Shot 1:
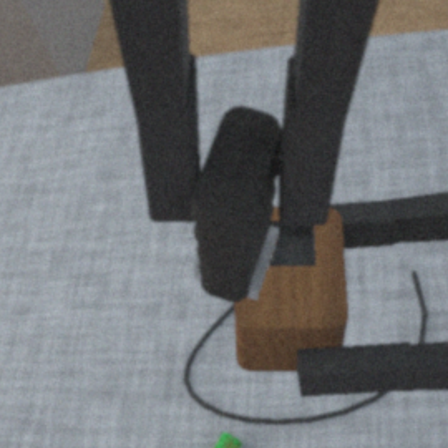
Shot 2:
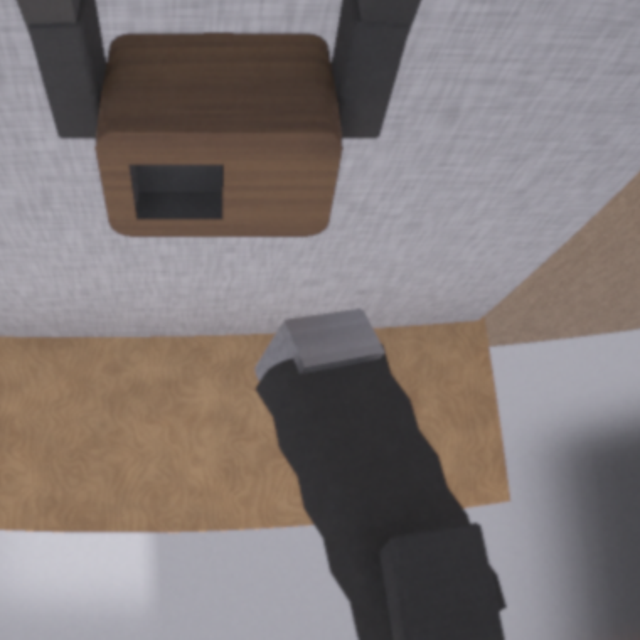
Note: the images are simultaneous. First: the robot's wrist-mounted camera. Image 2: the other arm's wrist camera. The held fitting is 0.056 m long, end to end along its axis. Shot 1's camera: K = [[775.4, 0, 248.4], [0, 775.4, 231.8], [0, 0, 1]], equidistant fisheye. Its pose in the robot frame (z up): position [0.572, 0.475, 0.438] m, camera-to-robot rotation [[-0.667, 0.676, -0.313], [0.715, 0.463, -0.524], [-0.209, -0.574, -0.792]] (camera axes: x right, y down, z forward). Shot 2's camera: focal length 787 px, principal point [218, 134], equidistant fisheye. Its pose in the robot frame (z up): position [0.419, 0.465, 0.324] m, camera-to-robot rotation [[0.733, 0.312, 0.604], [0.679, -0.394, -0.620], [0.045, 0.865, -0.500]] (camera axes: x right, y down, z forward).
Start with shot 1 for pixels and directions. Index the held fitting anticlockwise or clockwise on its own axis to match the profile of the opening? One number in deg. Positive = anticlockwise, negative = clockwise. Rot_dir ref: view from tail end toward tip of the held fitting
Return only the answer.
17

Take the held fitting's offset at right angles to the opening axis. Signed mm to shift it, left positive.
-12.9 mm

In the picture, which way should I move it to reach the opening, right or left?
right

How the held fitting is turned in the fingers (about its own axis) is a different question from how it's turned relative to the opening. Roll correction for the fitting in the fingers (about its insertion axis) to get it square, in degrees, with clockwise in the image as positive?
-17°

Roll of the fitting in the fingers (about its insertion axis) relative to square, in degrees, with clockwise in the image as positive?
17°

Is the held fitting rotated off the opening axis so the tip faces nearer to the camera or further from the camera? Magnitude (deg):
18° further

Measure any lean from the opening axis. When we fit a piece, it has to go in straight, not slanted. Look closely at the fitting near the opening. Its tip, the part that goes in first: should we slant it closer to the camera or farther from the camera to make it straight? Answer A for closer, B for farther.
A

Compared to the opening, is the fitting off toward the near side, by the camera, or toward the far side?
Toward the near side, 22.5 mm.

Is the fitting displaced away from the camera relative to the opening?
No
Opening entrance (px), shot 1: [286, 242]
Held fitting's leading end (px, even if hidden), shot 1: [236, 261]
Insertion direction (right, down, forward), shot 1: [0.01, 0.62, 0.78]
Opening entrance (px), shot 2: [177, 193]
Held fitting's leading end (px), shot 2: [307, 337]
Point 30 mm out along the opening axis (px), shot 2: [171, 348]
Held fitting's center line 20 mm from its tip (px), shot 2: [352, 437]
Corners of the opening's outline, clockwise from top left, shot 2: [128, 163], [223, 164], [223, 219], [136, 219]
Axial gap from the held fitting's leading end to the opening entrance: 21.6 mm
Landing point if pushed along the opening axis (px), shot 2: [299, 235]
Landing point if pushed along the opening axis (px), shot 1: [237, 310]
